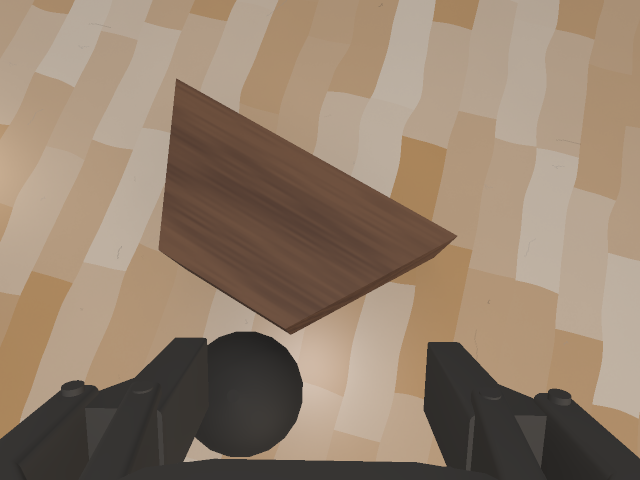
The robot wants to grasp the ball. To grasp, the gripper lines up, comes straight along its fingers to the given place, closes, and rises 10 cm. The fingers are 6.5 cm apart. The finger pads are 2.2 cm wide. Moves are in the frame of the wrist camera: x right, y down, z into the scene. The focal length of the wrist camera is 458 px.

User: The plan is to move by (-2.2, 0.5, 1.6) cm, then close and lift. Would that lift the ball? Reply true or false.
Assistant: true
